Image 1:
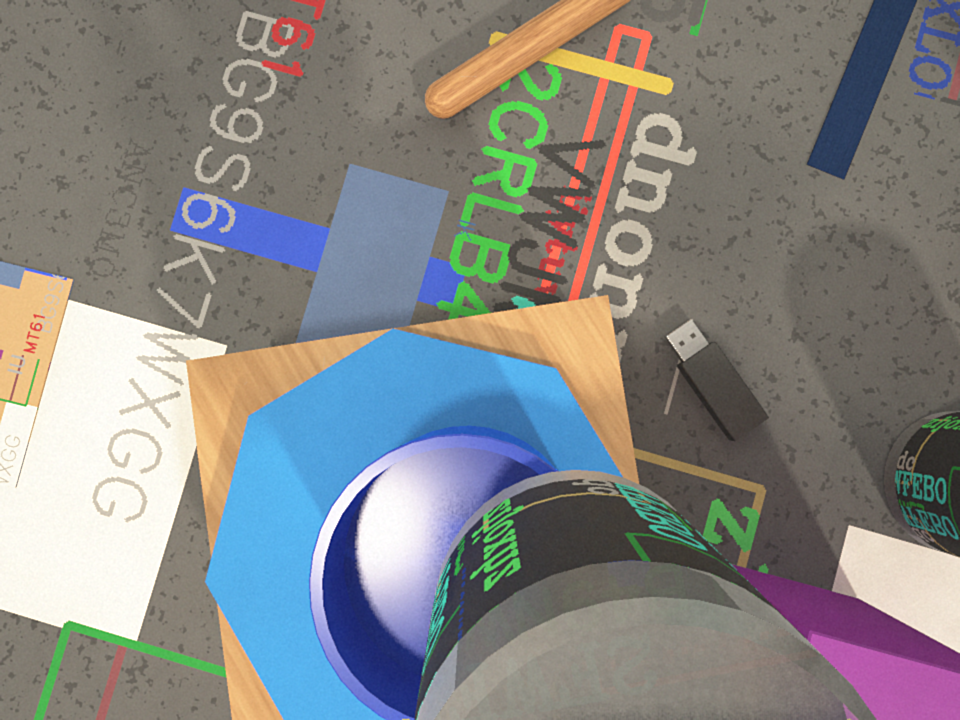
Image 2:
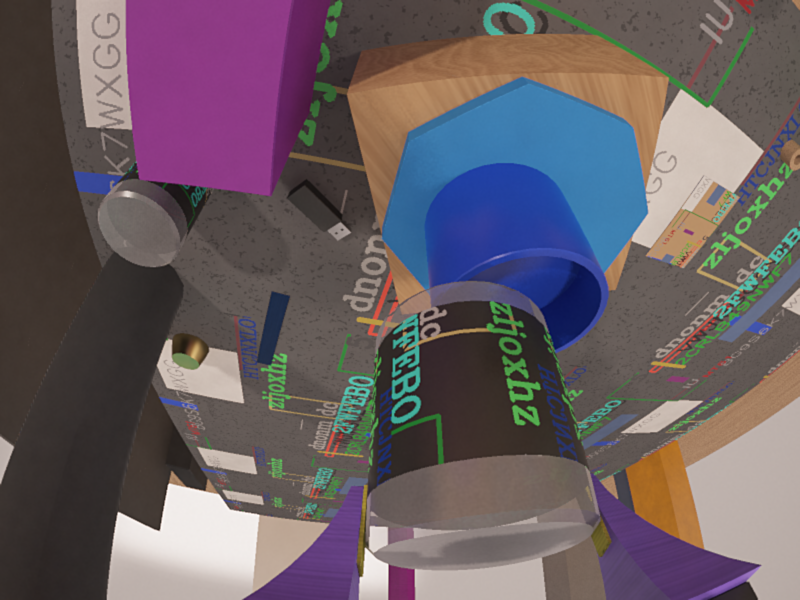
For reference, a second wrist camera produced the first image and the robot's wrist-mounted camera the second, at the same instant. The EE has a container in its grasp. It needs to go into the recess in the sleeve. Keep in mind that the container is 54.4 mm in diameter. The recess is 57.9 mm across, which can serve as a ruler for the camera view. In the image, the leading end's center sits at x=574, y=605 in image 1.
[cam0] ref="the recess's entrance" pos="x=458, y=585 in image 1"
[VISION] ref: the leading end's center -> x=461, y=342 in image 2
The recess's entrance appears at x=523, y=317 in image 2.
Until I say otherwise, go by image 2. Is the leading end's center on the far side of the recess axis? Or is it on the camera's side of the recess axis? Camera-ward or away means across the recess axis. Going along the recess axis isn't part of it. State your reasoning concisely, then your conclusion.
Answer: Image 2: leading end at x=461, y=342, recess at x=523, y=317
Image 1: leading end at x=574, y=605, recess at x=458, y=585
Let g be the gap along the axis, d the offset away from image 2's camera, and s the offset to the right in image 2
s ≈ -21.8 mm
In image 2 it looks 2.9 mm out along the axis: 0.81 g + 0.59 d + 0.06 s = 2.9
In image 1 it looks -0.4 mm out along the axis: 0.25 g - 0.86 d + 0.44 s = -0.4
Solving: g = 10.7 mm, d = -7.6 mm
Answer: Camera's side
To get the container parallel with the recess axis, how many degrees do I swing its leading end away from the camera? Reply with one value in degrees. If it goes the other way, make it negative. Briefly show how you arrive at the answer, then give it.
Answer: If it were straight, the container would be seen about 56° from end-on
It's seen about 49° from end-on
Its rear end leans 56 - 49 = 7° towards the camera, so its leading end points away from the camera
Answer: -7
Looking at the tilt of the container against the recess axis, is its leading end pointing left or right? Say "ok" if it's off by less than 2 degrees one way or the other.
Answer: ok
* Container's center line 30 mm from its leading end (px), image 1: x=600, y=684
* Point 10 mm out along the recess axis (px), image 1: x=456, y=598
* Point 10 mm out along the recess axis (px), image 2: x=529, y=341
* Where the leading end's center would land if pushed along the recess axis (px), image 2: x=458, y=316
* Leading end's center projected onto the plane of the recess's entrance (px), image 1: x=568, y=591
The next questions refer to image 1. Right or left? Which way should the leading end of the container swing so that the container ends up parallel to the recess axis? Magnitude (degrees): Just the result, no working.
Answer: Right, 1 degree
